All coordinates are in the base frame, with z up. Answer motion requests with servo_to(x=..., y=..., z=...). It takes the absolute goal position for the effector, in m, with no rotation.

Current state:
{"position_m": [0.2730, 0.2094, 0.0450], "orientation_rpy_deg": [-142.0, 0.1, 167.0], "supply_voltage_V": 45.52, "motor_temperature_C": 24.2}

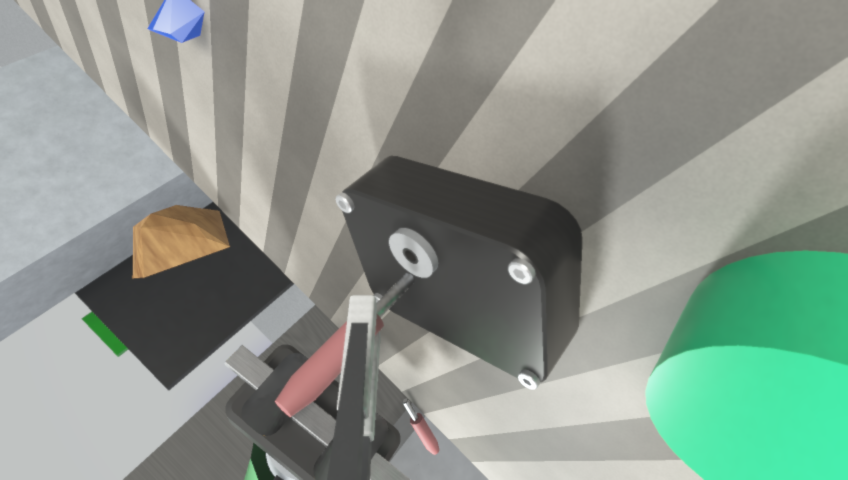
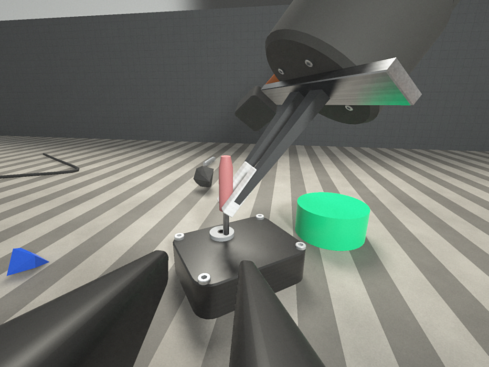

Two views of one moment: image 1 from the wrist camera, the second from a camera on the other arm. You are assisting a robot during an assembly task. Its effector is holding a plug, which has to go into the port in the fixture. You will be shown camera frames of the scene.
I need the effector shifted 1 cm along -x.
servo_to(x=0.2630, y=0.2094, z=0.0450)
